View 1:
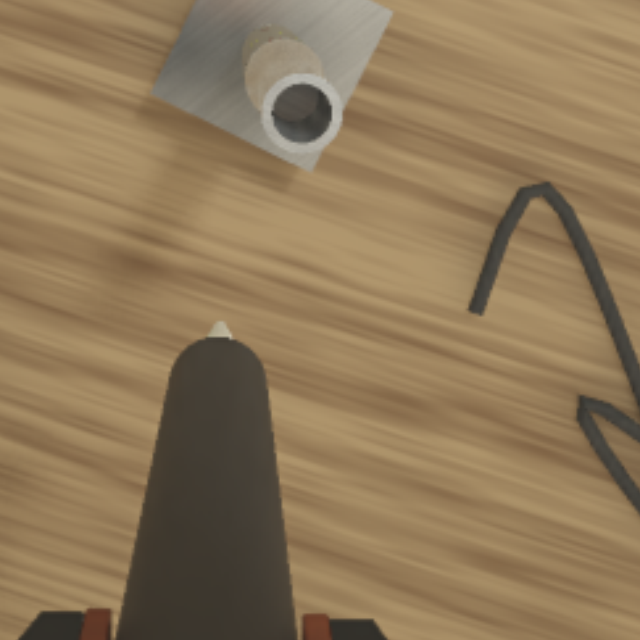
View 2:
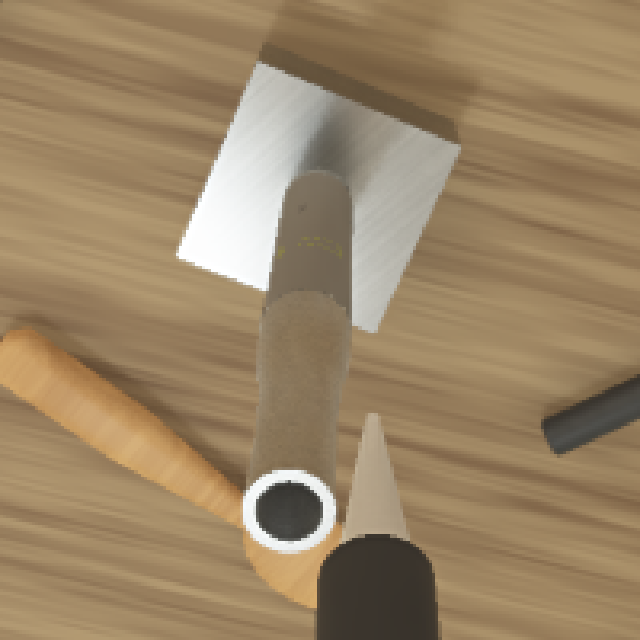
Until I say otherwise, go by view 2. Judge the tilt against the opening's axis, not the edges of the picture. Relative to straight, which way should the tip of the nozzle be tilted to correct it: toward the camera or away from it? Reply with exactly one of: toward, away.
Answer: away
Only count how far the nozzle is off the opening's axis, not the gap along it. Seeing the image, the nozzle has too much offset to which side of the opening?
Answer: The right
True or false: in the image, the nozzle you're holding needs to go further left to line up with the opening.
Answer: True
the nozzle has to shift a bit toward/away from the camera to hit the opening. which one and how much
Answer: away, 26.9 mm
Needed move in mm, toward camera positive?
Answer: -26.9 mm
